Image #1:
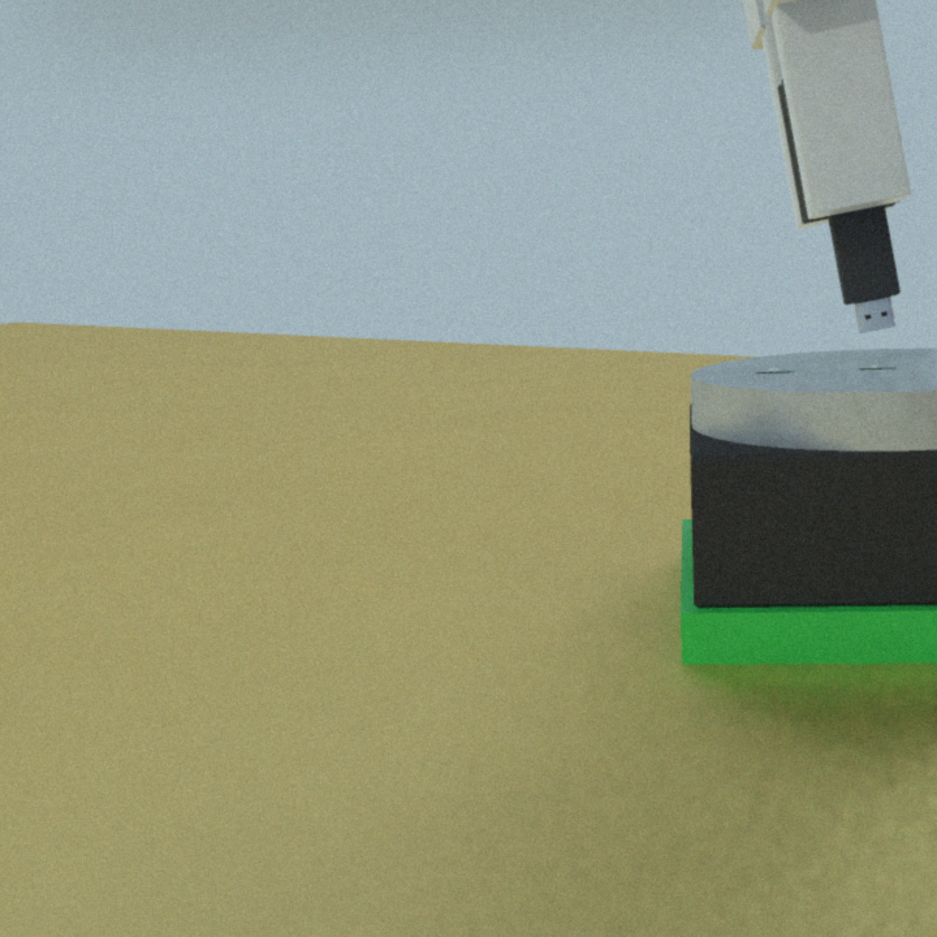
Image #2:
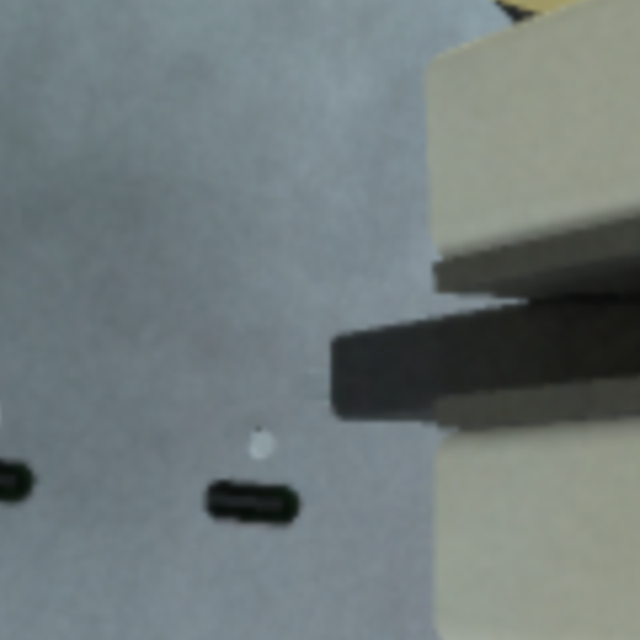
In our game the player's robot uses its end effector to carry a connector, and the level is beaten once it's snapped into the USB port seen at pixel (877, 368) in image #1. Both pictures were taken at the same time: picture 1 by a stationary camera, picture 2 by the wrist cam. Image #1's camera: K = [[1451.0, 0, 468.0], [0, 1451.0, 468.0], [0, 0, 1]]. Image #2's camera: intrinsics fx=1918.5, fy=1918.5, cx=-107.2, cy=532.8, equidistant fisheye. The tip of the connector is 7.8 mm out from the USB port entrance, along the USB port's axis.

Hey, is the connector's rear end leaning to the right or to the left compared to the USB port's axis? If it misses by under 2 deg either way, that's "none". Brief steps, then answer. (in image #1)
Leading end at (877, 330)
20 mm back along its center line: (861, 243)
If it were straight, that would be at (877, 241)
The difference has a component of 15.5 px to the left
At about 4.59 px/mm, that's 15.5 / 4.59 = 3.4 mm
Its rear end leans asin(3.4 / 20) = 10° that way, so its leading end points to the right
=> left

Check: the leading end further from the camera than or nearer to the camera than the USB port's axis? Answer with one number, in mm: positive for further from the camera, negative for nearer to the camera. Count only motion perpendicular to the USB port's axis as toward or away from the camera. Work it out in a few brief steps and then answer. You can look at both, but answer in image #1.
Image #1: leading end at (877, 330), USB port at (877, 368)
Image #2: leading end at (351, 388), USB port at (252, 503)
Let g be the gap along the axis, d the offset away from image #1's camera, and s the offset to the right in image #1
s ≈ 0.2 mm
In image #1 it looks 8.8 mm out along the axis: 0.99 g + 0.11 d = 8.8
In image #2 it looks -8.8 mm across the axis (down is positive): -1.0 d + 0.04 s = -8.8
Solving: g = 7.9 mm, d = 8.8 mm
=> 8.8

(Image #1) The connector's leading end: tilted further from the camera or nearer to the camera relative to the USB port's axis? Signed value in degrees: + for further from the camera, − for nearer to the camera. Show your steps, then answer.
If it were straight, the connector would be seen about 85° from end-on
It's seen about 90° from end-on
Its rear end leans 90 - 85 = 5° further from the camera, so its leading end points nearer to the camera
=> -5
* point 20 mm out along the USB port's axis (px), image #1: (876, 278)
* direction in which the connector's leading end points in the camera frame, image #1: [0.19, 0.98, 0.03]
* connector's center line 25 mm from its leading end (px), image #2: (578, 358)
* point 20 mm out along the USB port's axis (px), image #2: (442, 539)
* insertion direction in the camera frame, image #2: [-0.44, -0.13, 0.89]
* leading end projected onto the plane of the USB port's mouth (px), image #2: (281, 381)
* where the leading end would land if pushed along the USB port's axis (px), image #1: (877, 364)
